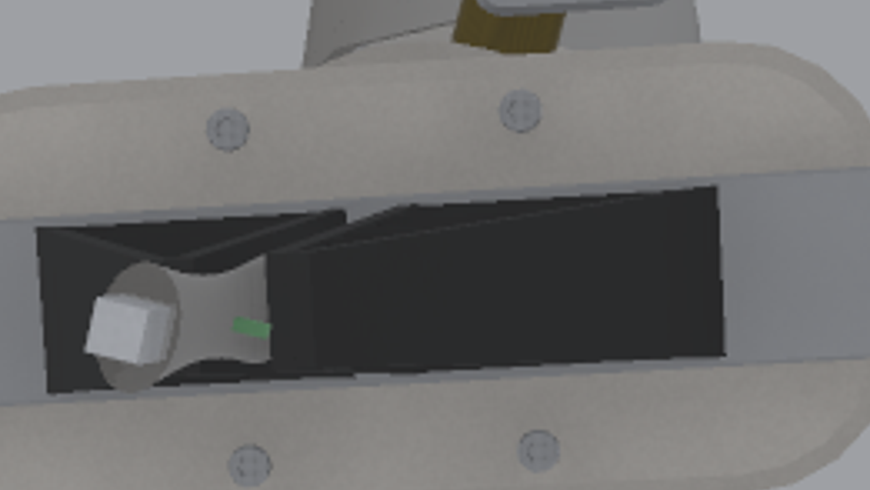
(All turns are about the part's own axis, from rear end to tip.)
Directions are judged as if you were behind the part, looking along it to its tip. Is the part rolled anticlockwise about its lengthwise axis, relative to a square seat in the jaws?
Yes
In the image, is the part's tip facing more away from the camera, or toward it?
Toward
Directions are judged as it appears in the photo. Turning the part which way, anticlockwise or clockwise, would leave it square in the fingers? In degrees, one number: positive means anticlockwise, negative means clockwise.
17
